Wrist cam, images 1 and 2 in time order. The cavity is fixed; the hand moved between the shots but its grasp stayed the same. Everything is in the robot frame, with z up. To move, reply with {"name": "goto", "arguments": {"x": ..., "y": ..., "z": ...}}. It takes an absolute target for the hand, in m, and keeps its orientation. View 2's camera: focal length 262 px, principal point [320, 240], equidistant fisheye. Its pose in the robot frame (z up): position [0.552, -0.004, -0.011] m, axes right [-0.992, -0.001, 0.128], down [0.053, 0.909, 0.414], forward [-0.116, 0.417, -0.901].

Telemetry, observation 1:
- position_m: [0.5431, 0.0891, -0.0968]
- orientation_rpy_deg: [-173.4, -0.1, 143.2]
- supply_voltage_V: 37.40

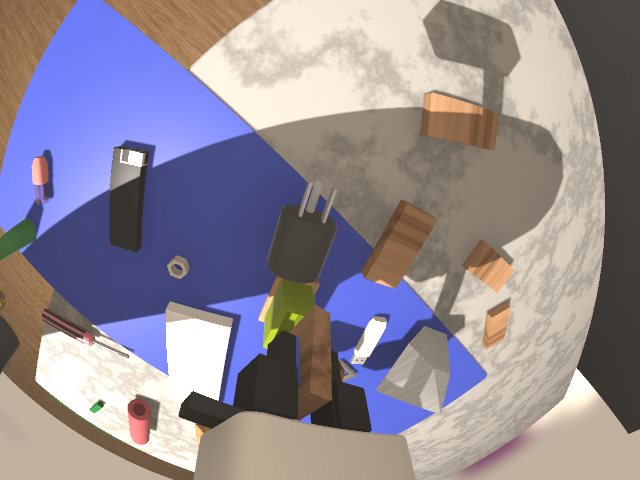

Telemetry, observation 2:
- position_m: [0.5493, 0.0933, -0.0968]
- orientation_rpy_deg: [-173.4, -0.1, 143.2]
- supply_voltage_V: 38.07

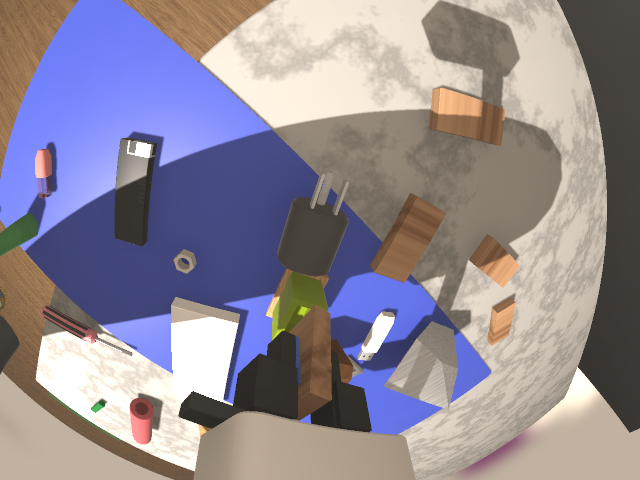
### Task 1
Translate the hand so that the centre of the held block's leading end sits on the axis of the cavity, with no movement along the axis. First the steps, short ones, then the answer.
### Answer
Now at [0.5493, 0.0933, -0.0968]
Move by [0.0053, 0.0094, 0.0000]
x: 0.5493 + 0.0053 = 0.5546
y: 0.0933 + 0.0094 = 0.1027
z: -0.0968 + 0.0000 = -0.0968
Final answer: {"name": "goto", "arguments": {"x": 0.5546, "y": 0.1027, "z": -0.0968}}

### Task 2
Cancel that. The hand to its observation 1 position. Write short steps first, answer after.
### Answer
Now at [0.5493, 0.0933, -0.0968]
Move by [-0.0062, -0.0042, 0.0000]
x: 0.5493 - 0.0062 = 0.5431
y: 0.0933 - 0.0042 = 0.0891
z: -0.0968 + 0.0000 = -0.0968
Final answer: {"name": "goto", "arguments": {"x": 0.5431, "y": 0.0891, "z": -0.0968}}
